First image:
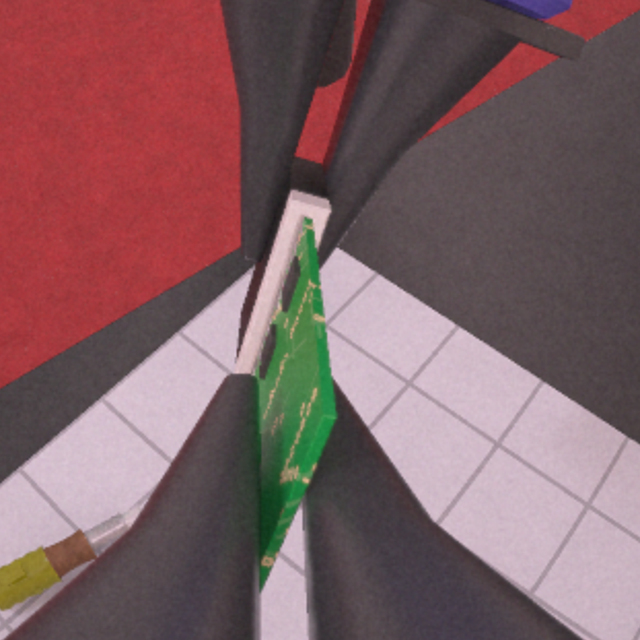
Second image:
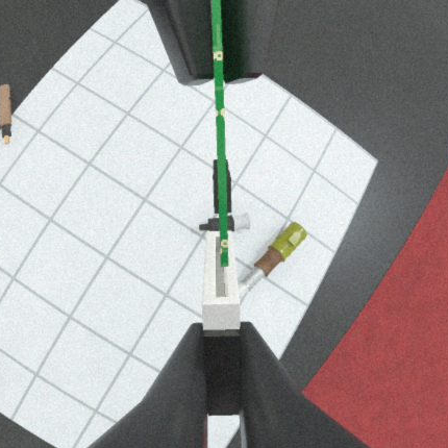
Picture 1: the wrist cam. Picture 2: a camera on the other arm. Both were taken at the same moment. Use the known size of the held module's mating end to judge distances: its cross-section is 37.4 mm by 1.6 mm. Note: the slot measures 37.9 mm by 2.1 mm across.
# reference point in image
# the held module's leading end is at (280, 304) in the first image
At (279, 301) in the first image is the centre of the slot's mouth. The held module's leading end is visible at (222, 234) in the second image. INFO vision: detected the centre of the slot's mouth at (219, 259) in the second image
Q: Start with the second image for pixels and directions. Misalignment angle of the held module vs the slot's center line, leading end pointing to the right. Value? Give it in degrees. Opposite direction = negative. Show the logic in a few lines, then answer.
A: Leading end at (222, 234)
50 mm back along its center line: (215, 25)
If it were straight, that would be at (216, 25)
The difference has a component of 0.8 px to the left
At about 4.51 px/mm, that's 0.8 / 4.51 = 0.2 mm
Its rear end leans asin(0.2 / 50) = 0° that way
Answer: 0
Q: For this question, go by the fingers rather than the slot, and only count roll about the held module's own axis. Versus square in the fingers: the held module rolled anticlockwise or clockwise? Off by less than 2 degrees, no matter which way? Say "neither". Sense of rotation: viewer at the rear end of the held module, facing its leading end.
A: clockwise
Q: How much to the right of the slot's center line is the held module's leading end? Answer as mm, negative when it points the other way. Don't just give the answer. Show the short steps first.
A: Leading end at (222, 234), slot at (219, 259)
Gap along the axis ≈ 8.4 mm
Pushed straight in, it lands at (223, 265)
Its miss has a component of 3.8 px to the right
Scale that way ≈ 3.85 px/mm
Offset = 3.8 / 3.85 = 1.0 mm
Answer: 1.0
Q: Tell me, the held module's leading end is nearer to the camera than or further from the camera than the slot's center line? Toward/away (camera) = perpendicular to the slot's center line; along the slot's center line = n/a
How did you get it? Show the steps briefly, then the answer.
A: The second image: leading end at (222, 234), slot at (219, 259)
The first image: leading end at (280, 304), slot at (279, 301)
Let g be the gap along the axis, d the offset away from the second image's camera, and s the offset to the right in the second image
s ≈ 1.0 mm
In the second image it looks 6.2 mm out along the axis: 0.91 g + 0.42 d = 6.2
In the first image it looks 0.4 mm out along the axis: 0.44 g + 0.86 d - 0.26 s = 0.4
Solving: g = 8.5 mm, d = -3.6 mm
Answer: nearer
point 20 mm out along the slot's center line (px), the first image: (279, 349)
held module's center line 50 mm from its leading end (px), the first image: (280, 463)
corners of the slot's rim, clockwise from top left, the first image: (302, 217), (312, 220), (259, 377), (250, 375)
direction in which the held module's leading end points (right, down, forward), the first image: [0.01, -0.35, 0.94]
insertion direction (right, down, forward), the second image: [0.03, 0.92, 0.39]
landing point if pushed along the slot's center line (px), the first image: (280, 286)
